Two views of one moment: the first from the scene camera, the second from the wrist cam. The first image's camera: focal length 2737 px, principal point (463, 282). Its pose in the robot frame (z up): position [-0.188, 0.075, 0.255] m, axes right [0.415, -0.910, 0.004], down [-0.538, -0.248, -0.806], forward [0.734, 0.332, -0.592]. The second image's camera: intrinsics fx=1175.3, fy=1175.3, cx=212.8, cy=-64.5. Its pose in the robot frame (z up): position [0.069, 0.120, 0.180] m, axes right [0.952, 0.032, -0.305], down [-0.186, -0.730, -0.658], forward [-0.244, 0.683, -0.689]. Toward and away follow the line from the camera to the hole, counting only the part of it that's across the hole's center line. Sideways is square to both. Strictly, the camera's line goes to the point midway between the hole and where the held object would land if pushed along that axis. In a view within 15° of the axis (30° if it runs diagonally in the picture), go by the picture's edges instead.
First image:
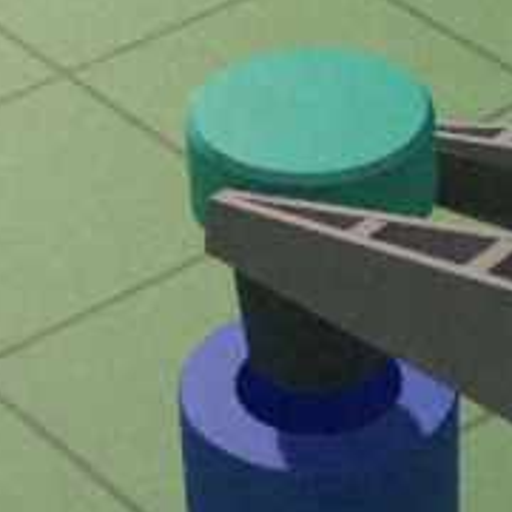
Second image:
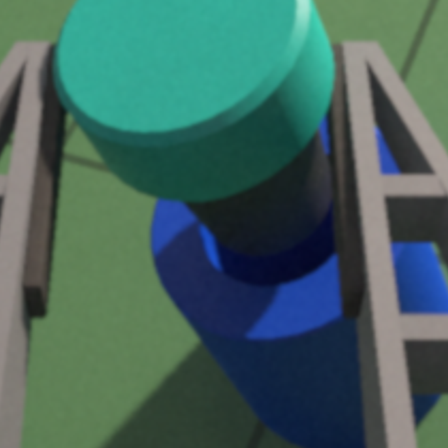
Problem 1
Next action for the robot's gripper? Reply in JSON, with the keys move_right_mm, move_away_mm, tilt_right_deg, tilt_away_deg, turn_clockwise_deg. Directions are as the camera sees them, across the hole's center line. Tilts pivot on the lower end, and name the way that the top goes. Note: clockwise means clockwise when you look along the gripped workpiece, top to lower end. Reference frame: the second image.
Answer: {"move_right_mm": 0.0, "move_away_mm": 0.1, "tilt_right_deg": 0, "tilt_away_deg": 0, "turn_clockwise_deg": 0}
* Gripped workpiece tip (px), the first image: (318, 350)
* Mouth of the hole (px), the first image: (318, 381)
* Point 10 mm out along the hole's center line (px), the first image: (316, 313)
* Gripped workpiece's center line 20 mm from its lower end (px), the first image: (313, 209)
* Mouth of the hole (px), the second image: (275, 211)
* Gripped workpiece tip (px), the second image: (266, 192)
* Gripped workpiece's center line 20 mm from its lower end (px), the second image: (215, 99)
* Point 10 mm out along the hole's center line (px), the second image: (252, 168)
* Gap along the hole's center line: 4.6 mm
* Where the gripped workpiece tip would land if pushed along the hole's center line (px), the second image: (276, 211)
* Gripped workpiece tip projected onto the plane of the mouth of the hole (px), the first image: (319, 381)
